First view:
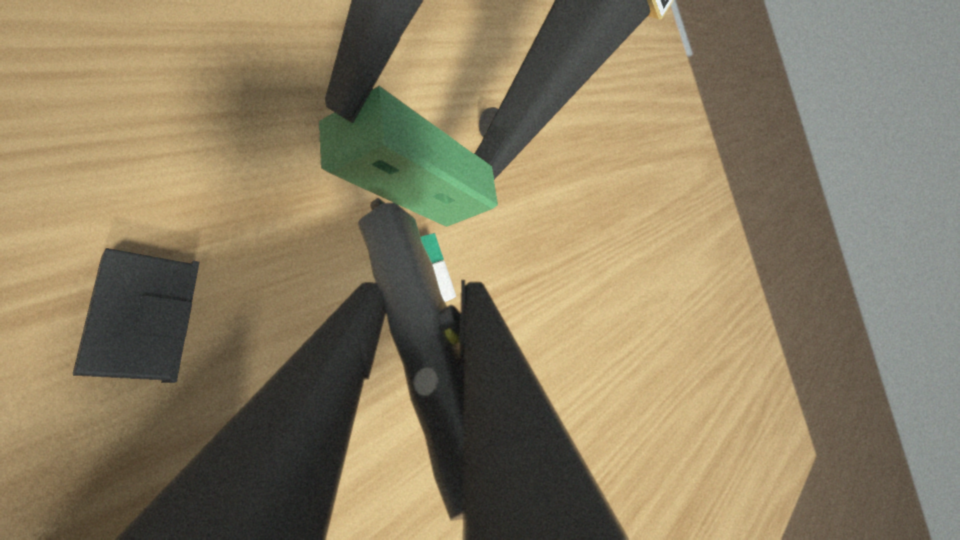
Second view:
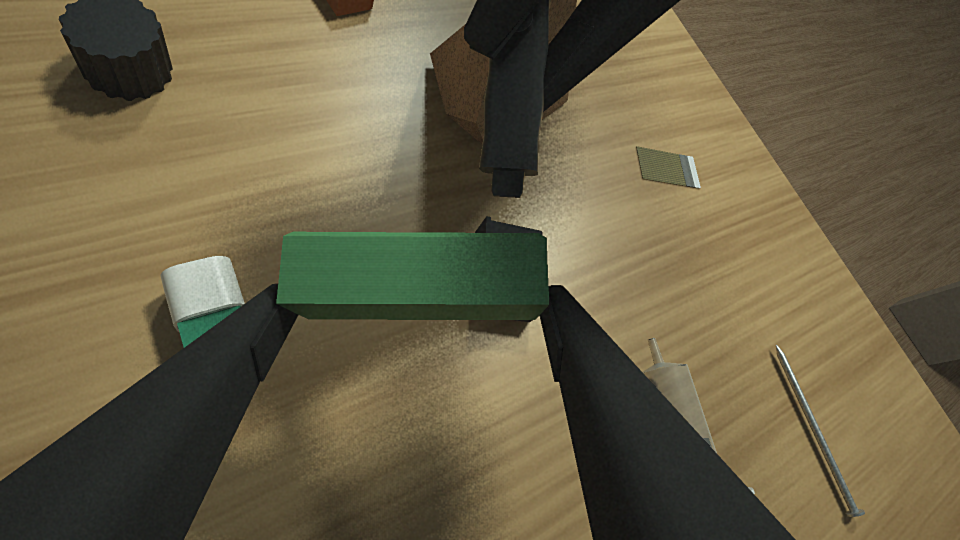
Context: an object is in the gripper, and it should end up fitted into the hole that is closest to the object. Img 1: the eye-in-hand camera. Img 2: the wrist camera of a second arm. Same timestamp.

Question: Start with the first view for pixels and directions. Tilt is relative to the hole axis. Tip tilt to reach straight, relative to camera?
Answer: 15° toward the camera.
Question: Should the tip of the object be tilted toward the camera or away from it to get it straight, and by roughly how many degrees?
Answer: Toward the camera, 15°
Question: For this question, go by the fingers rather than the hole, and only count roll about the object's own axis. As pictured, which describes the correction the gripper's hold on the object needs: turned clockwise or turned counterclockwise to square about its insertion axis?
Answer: It needs to be turned clockwise.
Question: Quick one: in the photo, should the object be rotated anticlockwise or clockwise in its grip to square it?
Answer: It should be rotated clockwise in its grip.
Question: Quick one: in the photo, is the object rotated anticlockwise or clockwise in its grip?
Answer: It's rotated anticlockwise in its grip.
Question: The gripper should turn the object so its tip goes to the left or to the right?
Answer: So the tip goes to the right.
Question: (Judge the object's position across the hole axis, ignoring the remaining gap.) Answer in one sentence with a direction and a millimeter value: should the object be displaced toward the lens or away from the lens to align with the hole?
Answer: It should be displaced 1.1 mm away from the lens.
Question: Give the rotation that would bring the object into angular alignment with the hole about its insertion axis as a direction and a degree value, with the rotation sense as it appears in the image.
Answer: anticlockwise 8 deg
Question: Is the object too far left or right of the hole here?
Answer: left
